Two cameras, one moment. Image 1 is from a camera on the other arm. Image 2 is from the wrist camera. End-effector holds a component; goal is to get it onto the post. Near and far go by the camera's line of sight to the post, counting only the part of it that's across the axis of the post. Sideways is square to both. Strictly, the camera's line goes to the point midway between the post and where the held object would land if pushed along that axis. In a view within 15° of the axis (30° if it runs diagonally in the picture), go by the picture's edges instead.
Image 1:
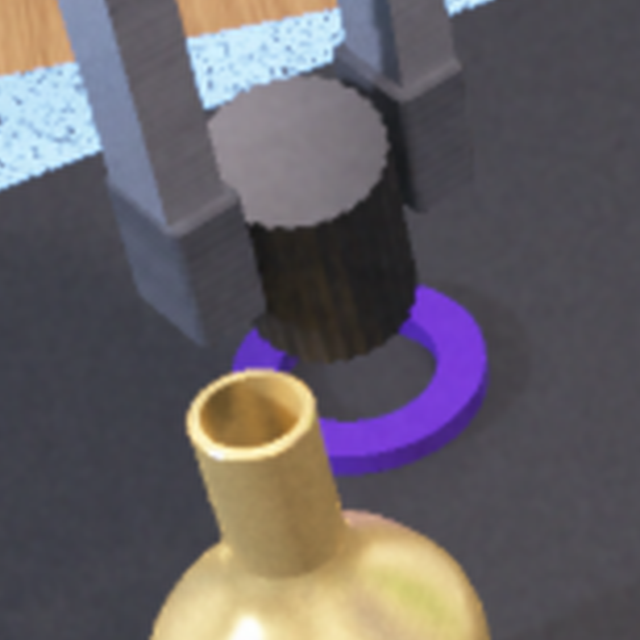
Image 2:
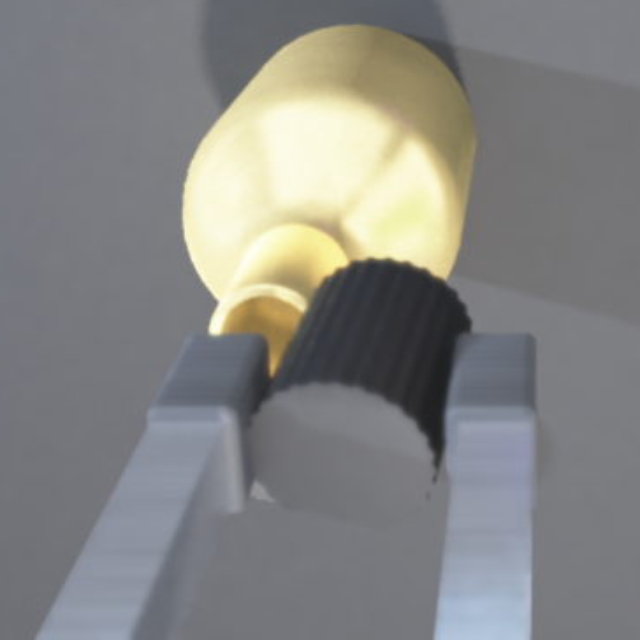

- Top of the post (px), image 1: (250, 412)
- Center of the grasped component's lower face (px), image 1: (330, 290)
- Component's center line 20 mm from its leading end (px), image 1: (297, 167)
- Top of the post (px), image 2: (267, 338)
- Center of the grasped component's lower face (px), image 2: (390, 327)
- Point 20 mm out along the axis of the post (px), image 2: (227, 425)
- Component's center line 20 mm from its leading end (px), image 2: (346, 442)
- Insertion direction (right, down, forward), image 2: [0.00, -0.29, 0.96]
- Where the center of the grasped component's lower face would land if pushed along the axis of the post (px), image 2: (395, 308)
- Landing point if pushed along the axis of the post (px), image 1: (339, 324)

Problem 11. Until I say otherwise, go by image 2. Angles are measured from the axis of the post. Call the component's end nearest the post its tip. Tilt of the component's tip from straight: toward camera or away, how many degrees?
Toward, 11.5°

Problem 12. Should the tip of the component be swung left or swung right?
It should be swung left.

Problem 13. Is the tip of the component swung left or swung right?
It's swung right.

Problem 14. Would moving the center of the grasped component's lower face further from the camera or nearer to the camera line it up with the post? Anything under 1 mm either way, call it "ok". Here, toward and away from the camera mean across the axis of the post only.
Further

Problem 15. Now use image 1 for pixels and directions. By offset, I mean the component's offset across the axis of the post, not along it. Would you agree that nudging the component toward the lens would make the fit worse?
No

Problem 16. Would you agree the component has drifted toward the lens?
No
